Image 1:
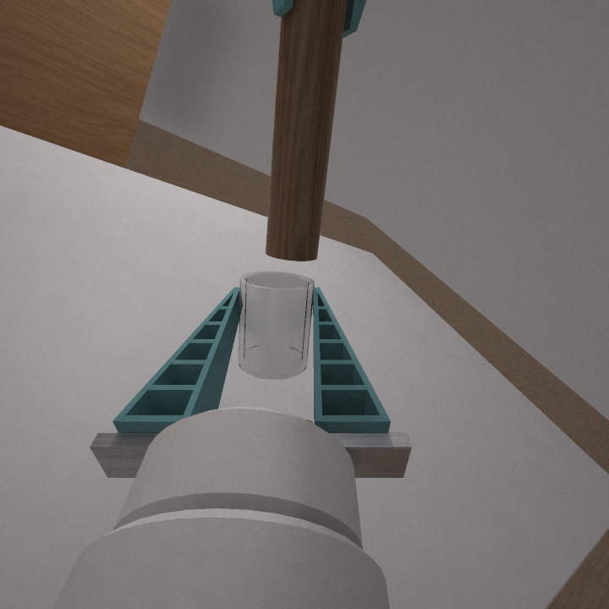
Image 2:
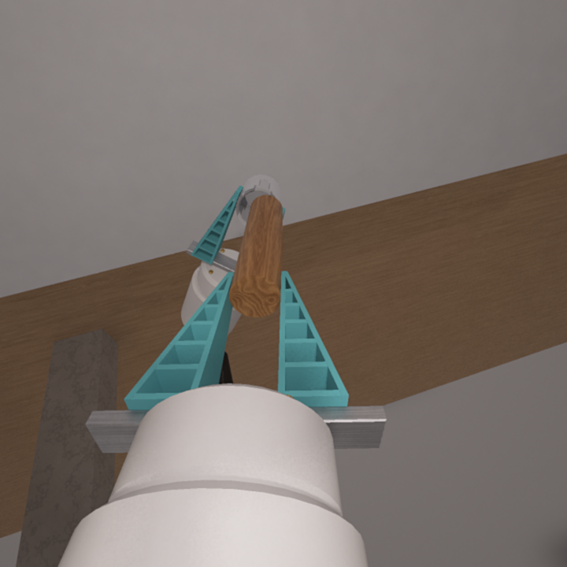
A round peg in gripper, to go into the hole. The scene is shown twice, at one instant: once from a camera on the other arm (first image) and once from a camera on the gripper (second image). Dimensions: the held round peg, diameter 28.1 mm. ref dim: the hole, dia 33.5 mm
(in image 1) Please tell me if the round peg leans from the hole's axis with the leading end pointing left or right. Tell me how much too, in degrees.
1° left
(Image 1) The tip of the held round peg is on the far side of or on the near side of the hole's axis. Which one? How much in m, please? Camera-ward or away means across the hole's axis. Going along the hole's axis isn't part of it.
0.007 m to the far side
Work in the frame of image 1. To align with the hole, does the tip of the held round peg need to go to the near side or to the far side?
near side
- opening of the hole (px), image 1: (277, 279)
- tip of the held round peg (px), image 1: (291, 255)
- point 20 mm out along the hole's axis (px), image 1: (279, 241)
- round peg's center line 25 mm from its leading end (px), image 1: (295, 207)
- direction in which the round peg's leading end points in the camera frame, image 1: [-0.11, 0.94, 0.33]
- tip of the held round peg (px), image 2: (266, 210)
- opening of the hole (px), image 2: (257, 210)
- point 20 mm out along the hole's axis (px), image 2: (255, 217)
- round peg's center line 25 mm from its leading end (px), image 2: (265, 222)
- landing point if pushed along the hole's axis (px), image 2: (267, 206)
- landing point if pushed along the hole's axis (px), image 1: (289, 277)
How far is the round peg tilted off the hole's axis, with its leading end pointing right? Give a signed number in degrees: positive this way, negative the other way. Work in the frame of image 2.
-1
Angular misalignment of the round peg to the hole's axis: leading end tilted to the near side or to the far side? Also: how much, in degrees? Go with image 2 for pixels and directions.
2° to the near side
